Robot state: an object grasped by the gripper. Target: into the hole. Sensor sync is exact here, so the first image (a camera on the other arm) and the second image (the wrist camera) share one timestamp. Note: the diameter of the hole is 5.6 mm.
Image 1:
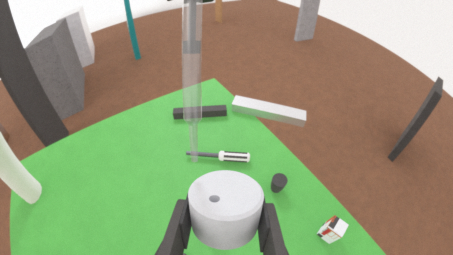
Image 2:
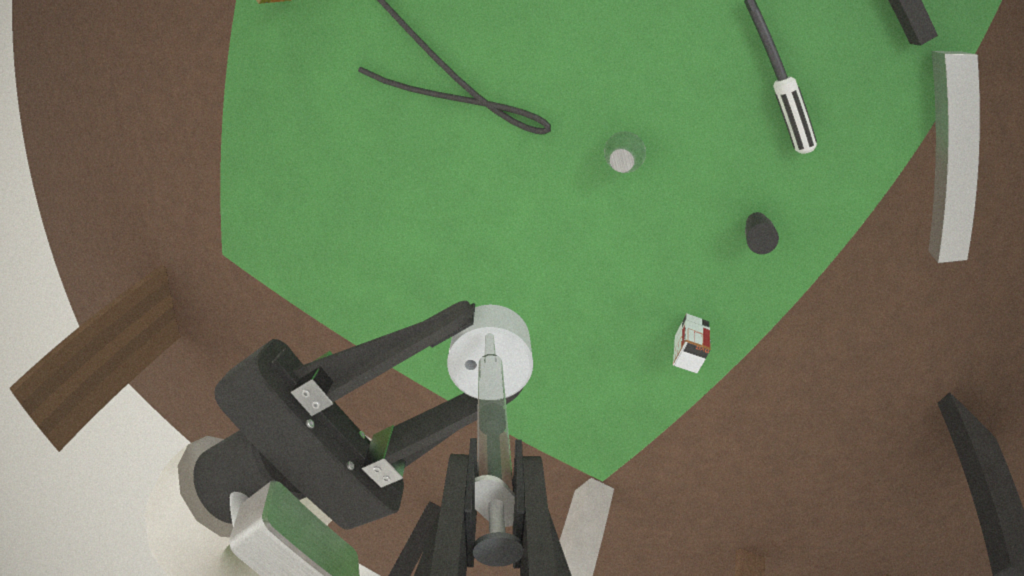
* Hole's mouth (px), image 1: (214, 198)
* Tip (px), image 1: (194, 160)
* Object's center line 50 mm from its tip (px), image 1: (191, 65)
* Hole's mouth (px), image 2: (470, 365)
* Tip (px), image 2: (489, 337)
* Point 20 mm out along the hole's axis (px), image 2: (468, 389)
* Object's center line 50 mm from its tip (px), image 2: (491, 403)
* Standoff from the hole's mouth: 10.3 mm
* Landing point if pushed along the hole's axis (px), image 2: (490, 326)
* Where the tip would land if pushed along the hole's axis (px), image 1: (195, 175)
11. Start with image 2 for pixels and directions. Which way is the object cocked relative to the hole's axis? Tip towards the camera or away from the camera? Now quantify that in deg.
Away, 2°
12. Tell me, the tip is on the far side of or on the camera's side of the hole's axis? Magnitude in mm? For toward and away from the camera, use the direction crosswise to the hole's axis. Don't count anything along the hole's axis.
Camera's side, 20.7 mm
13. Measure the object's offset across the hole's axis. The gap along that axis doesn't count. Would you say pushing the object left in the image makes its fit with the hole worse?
No
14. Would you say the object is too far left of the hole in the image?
No
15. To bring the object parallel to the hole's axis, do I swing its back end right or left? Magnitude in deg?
Left, 2°
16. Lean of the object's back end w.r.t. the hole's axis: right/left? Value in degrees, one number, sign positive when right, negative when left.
2
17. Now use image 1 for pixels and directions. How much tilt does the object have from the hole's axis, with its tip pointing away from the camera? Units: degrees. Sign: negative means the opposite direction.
-3
